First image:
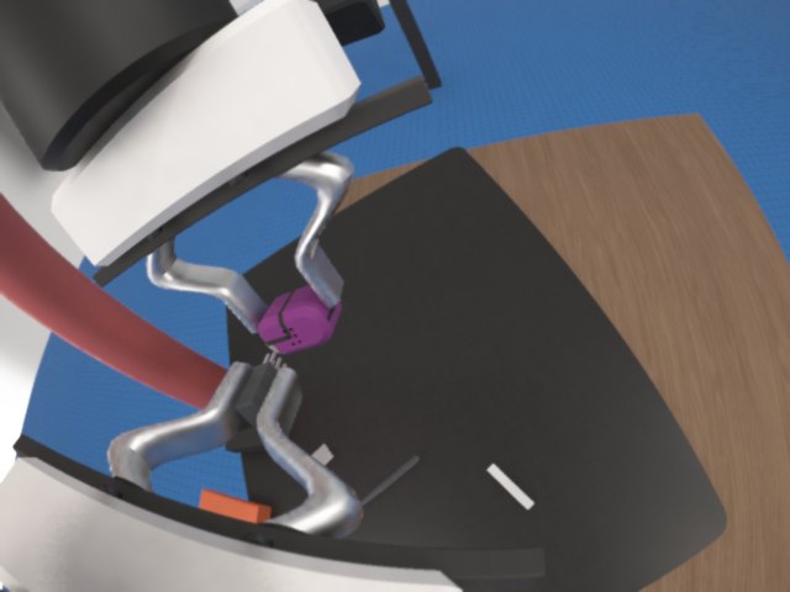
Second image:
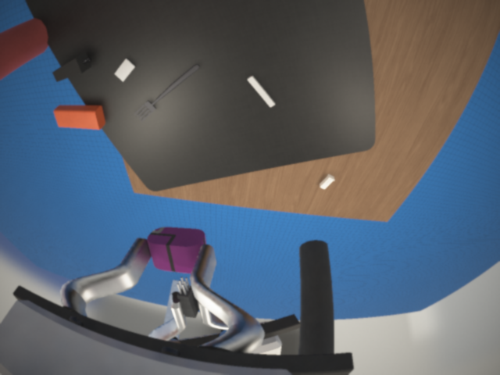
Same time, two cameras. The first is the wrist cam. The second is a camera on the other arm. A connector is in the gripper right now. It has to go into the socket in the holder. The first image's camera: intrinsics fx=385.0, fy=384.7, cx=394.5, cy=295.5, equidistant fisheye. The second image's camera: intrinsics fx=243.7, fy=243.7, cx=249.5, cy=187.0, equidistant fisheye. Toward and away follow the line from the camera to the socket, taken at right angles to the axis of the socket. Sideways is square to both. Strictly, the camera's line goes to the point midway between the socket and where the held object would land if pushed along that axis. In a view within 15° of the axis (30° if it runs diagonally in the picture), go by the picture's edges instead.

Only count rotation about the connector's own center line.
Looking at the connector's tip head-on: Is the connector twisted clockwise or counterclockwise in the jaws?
clockwise
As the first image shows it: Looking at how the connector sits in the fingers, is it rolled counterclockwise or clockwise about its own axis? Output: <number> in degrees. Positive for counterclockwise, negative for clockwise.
26.4
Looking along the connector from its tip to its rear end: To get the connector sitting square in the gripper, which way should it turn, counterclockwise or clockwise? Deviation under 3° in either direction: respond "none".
counterclockwise
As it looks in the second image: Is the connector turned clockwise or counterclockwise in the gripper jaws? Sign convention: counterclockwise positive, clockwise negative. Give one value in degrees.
-26.4
